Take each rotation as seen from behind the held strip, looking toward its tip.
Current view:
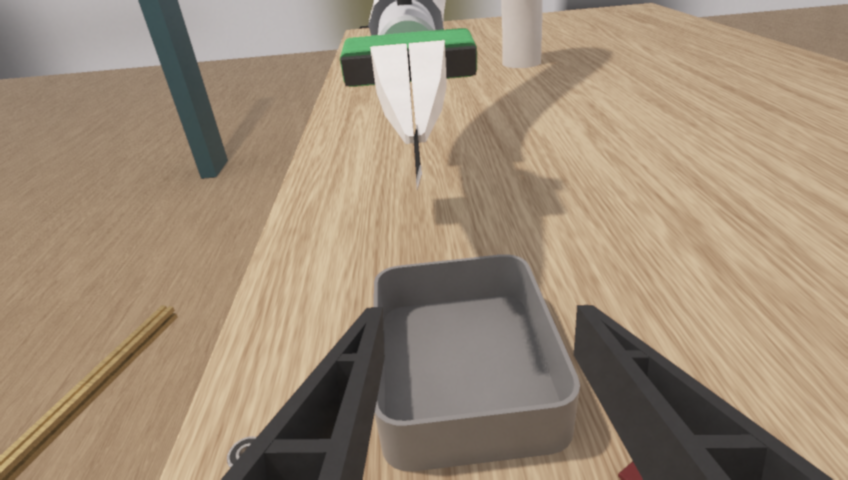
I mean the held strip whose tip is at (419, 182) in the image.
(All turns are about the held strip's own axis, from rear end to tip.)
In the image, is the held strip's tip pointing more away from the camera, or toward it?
toward
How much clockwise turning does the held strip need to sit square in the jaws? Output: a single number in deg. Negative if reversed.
19
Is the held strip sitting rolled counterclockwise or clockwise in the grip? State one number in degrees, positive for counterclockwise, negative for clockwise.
19
